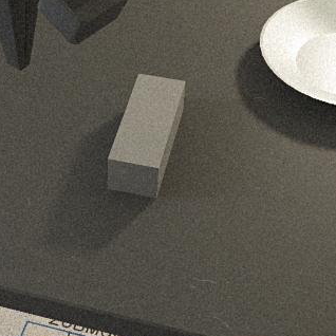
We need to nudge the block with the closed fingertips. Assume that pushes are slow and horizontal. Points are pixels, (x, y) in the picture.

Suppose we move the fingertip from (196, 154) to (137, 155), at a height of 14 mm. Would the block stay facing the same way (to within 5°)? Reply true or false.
false
